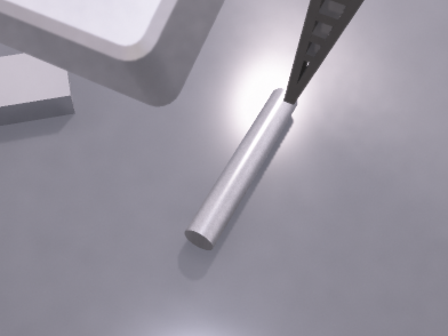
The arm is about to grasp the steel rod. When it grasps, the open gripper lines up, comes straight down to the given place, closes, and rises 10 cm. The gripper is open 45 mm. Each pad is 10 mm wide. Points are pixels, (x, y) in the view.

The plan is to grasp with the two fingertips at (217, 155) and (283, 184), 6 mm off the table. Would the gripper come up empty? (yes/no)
no
